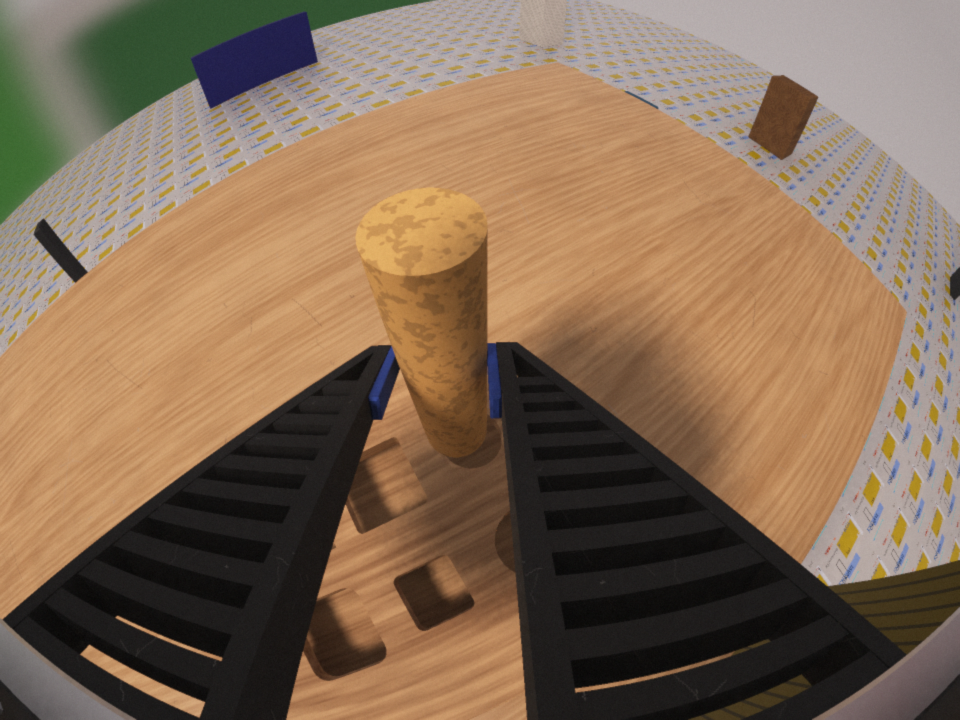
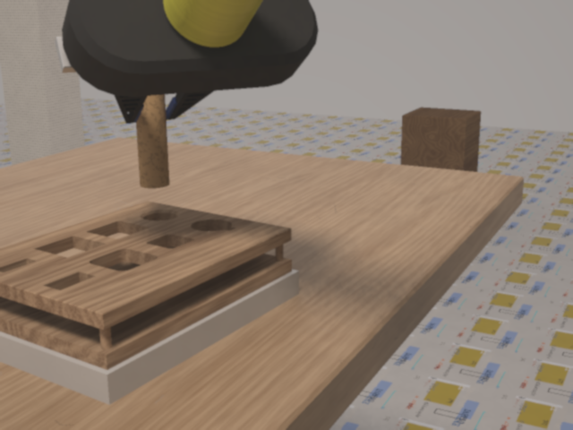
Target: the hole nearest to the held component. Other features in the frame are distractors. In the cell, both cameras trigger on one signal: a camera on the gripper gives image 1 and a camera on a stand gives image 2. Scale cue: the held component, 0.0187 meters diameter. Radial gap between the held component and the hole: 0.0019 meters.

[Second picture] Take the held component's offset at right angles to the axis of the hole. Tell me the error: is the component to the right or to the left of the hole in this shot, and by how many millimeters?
To the left, 2.4 millimeters
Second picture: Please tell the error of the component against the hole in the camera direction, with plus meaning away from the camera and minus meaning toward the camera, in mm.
-5.4 mm
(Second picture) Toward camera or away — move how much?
5.4 mm away from the camera.
